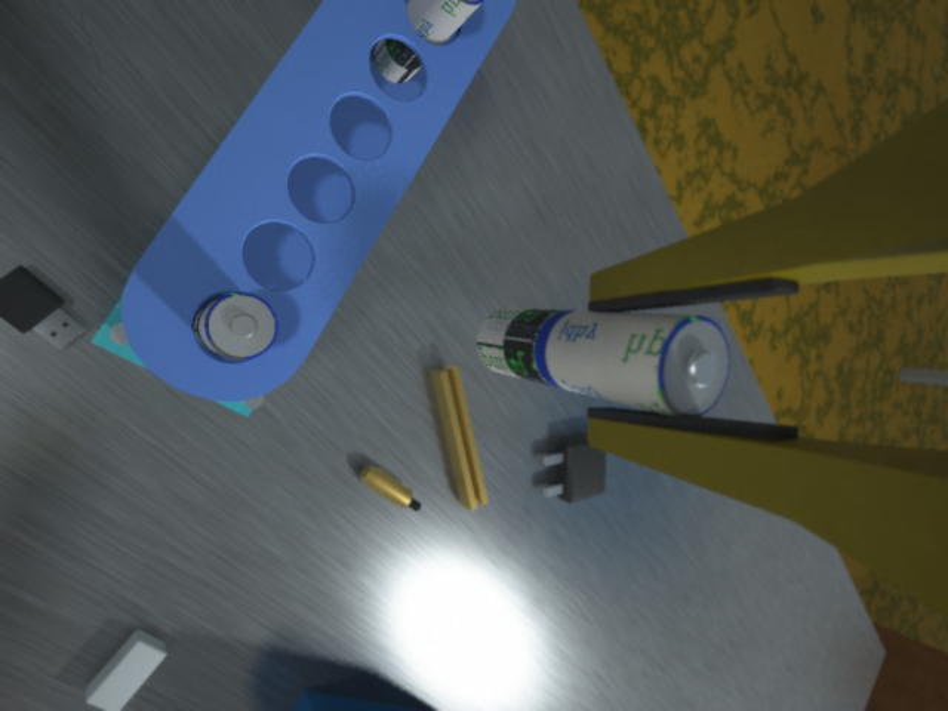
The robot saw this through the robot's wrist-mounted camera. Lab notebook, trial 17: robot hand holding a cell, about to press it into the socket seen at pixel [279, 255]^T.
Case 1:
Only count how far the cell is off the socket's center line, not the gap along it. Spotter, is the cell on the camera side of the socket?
No
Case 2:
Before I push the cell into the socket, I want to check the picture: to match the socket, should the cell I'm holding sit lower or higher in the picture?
higher
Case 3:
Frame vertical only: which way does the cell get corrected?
Toward the top
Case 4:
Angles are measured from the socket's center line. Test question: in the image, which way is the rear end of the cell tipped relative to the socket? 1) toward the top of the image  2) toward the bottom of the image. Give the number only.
2
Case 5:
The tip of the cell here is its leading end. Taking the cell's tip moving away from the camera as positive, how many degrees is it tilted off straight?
2°
